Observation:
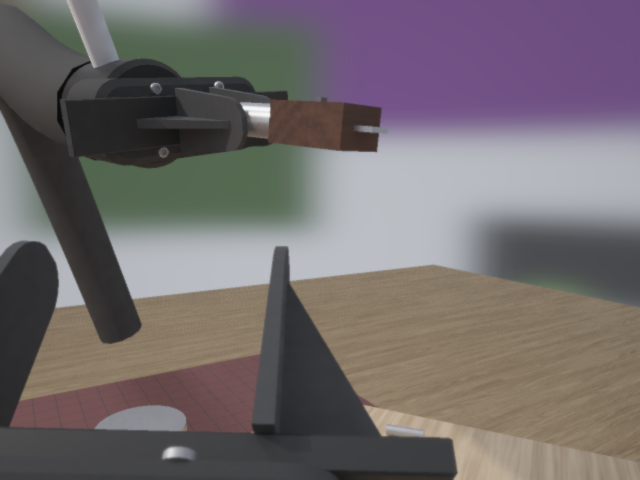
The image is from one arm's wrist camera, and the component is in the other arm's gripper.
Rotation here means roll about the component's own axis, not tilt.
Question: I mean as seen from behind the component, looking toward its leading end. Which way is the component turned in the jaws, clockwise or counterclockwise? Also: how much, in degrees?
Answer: counterclockwise, 8°
